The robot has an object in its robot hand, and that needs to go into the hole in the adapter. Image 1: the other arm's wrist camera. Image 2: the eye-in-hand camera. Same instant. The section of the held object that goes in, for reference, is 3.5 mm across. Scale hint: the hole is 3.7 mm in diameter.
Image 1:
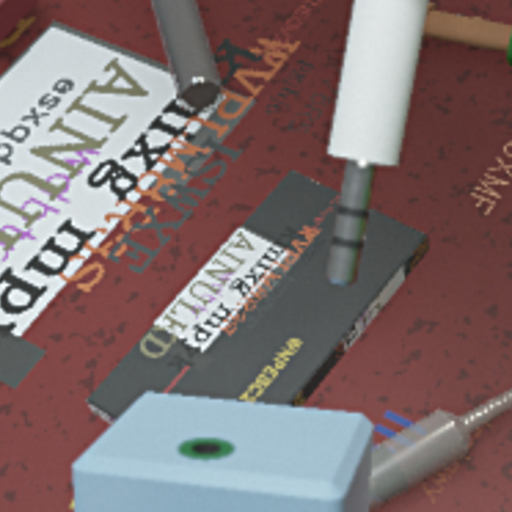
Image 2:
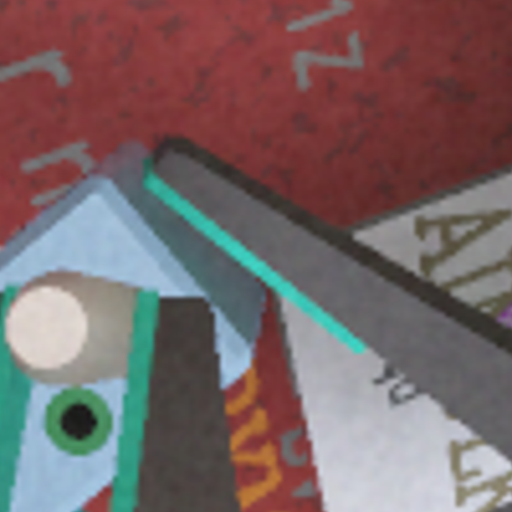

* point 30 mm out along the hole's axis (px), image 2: (33, 502)
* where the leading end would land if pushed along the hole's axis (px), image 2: (159, 292)
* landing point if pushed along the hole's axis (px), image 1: (334, 446)
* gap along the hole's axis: 20 mm
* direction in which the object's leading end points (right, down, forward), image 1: [-0.17, 0.96, 0.22]
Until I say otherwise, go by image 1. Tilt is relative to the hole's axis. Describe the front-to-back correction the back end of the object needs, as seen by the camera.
Leaning toward the camera
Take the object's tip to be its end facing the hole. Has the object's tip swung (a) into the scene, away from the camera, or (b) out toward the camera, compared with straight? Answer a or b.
b
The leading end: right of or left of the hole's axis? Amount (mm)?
15 mm right
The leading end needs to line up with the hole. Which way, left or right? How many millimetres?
15 mm left
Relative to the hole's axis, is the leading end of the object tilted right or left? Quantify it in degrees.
9° left
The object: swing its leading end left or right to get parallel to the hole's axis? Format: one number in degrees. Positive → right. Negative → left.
9
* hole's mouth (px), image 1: (206, 448)
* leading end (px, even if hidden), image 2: (139, 331)
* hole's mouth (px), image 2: (78, 421)
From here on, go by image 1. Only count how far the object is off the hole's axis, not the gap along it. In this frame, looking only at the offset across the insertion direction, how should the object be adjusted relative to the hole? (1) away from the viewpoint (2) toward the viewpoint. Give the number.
2
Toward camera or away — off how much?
1 mm away from the camera.
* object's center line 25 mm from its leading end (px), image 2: (105, 330)
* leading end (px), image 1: (340, 283)
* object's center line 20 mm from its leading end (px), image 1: (372, 104)
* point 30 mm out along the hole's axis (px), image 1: (205, 197)
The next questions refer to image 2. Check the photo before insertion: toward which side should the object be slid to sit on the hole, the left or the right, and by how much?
The left, 8 mm
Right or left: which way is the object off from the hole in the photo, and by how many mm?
Right, 8 mm
